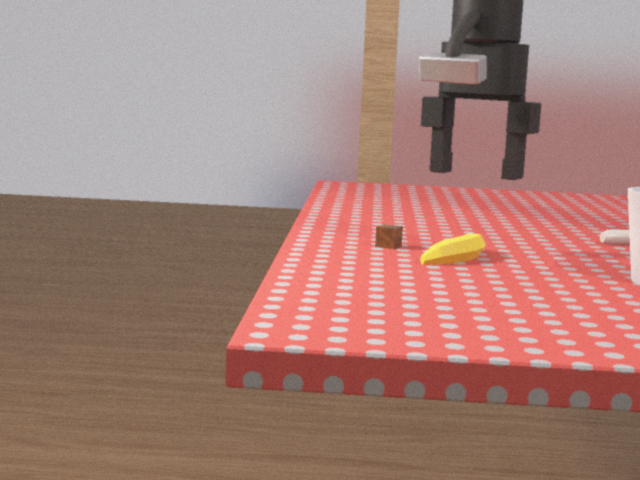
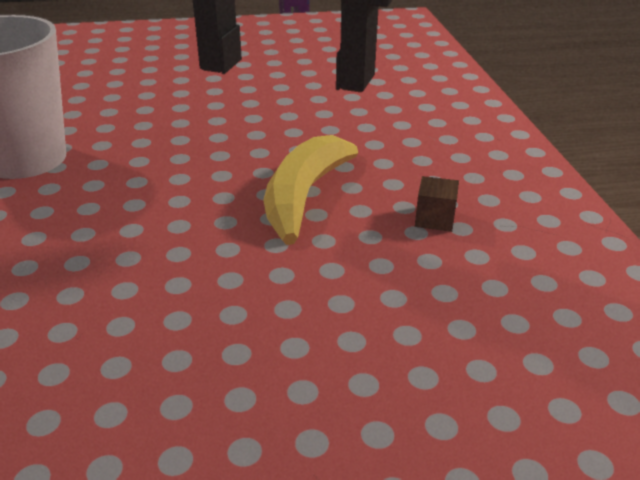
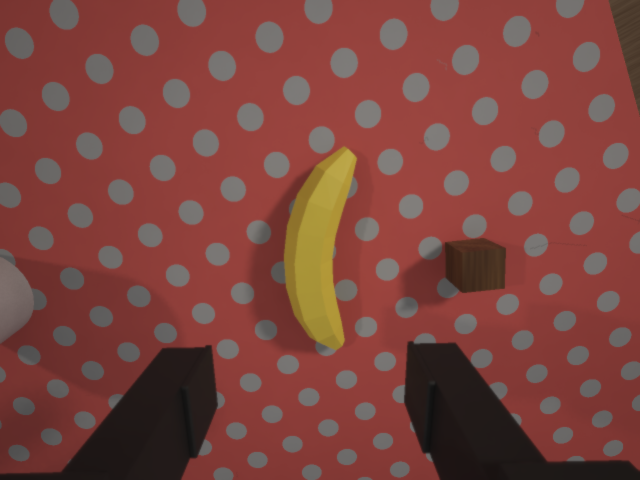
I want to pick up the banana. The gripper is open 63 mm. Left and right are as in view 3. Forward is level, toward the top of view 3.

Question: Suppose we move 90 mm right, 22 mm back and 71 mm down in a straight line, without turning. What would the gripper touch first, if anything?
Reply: Nothing
